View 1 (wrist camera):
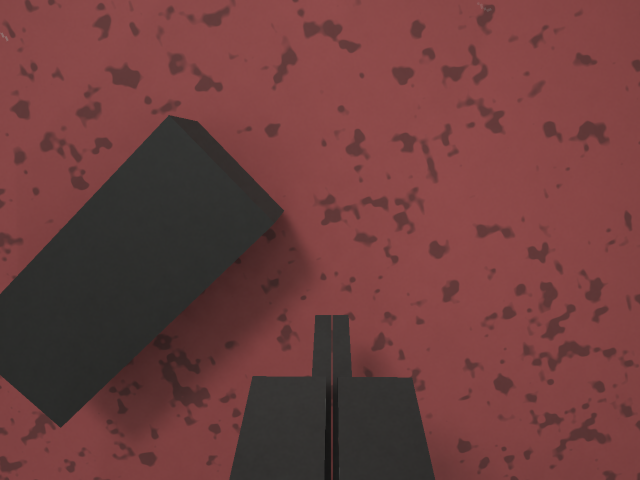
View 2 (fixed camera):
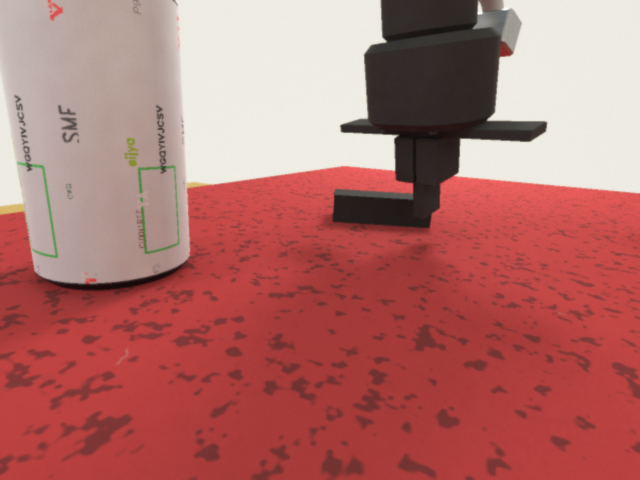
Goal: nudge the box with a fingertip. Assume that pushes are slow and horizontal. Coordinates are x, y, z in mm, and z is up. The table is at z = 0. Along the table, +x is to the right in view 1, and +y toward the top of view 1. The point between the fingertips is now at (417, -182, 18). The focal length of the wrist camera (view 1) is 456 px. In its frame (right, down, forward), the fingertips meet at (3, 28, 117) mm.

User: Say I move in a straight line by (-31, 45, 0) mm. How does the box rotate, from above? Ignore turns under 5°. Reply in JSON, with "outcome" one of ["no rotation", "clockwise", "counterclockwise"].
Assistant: {"outcome": "counterclockwise"}
